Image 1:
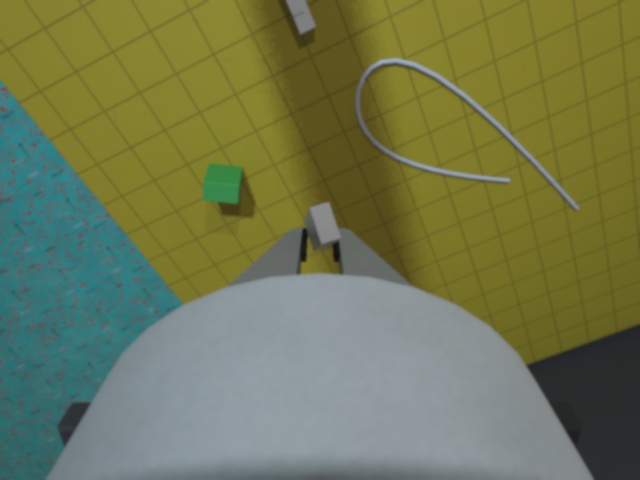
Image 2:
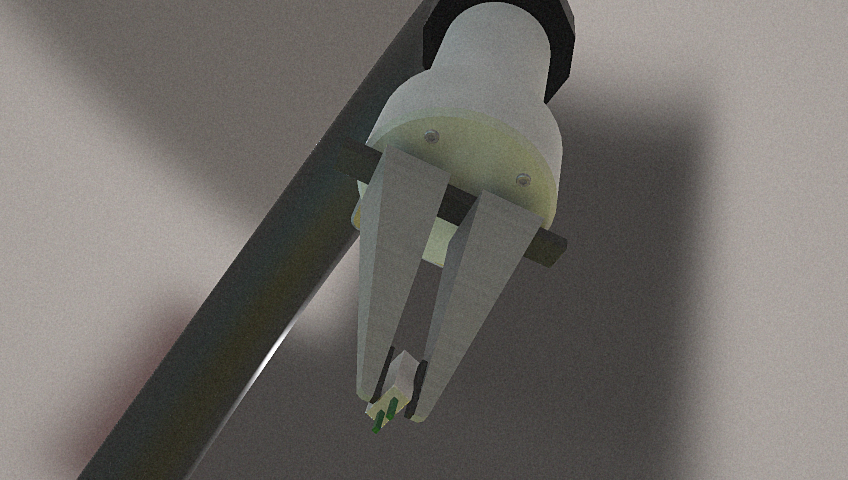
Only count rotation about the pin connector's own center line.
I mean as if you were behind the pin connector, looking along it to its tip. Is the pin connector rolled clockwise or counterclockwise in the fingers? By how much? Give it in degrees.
18° counterclockwise
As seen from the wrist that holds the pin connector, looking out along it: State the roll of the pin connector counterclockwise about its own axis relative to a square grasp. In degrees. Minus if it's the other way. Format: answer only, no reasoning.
18
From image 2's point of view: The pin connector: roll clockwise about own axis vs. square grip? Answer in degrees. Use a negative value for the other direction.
18
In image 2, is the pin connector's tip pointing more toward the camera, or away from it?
Toward
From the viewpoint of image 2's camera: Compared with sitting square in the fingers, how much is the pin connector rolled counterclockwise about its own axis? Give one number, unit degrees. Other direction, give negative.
-18
